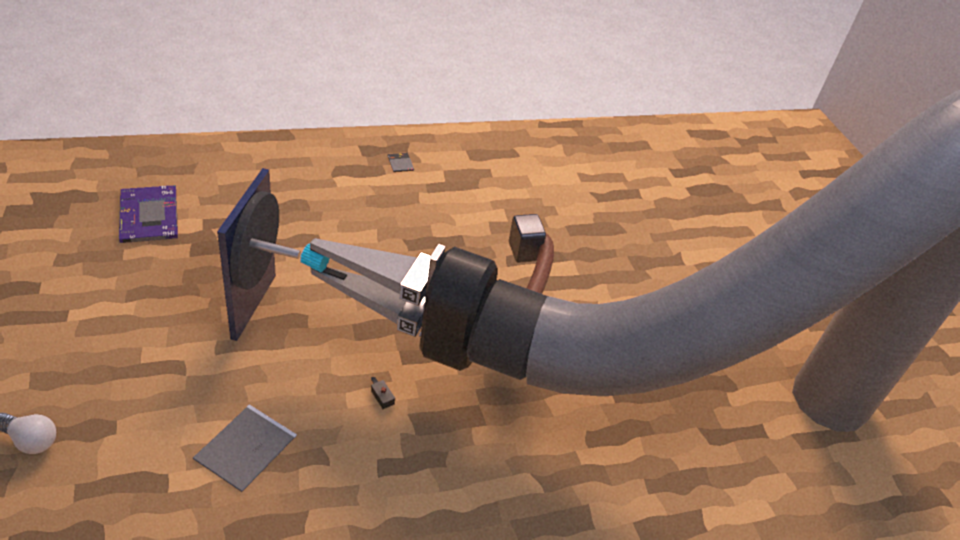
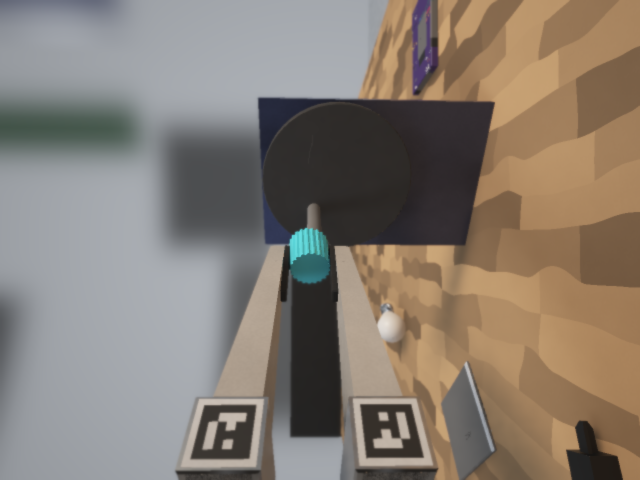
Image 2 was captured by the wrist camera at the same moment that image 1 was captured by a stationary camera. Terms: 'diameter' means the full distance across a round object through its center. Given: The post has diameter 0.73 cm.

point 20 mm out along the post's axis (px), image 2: (314, 260)
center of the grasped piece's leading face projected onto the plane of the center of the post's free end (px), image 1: (299, 251)
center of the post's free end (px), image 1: (299, 254)
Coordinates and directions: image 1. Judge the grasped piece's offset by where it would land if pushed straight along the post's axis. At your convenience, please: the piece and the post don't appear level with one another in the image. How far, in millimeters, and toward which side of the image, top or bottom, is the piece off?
Toward the top, 3 mm
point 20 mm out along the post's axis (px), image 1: (322, 260)
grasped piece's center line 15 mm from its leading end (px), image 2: (310, 264)
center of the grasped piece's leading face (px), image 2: (308, 243)
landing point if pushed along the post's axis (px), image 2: (308, 238)
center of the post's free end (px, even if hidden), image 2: (314, 240)
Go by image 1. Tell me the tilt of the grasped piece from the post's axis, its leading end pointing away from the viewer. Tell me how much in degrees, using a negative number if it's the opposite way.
6
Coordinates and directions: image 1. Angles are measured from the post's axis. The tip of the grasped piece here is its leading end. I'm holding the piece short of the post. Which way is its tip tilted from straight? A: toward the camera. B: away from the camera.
B
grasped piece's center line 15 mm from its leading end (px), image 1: (321, 260)
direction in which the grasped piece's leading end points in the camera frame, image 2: [-0.07, -0.61, 0.79]
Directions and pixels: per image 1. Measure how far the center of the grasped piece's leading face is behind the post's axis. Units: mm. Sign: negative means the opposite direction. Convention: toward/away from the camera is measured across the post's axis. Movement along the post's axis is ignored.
-1
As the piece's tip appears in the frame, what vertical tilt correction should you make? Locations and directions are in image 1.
Tip tilted down
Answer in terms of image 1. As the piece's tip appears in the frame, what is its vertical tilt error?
Tip tilted up
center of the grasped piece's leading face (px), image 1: (305, 253)
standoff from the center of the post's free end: 5 mm
